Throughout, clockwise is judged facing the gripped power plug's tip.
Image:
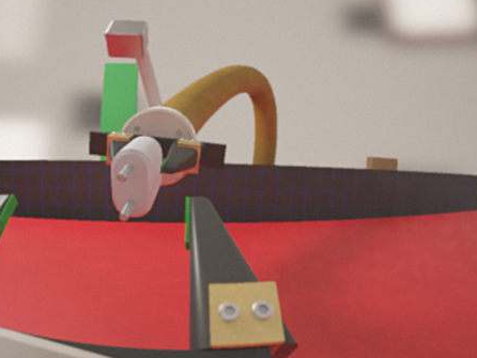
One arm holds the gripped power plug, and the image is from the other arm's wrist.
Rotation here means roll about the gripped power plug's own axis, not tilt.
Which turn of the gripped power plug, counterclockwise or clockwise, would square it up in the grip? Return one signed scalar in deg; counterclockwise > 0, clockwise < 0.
-5

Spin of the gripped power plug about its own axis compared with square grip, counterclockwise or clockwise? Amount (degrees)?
counterclockwise, 5°
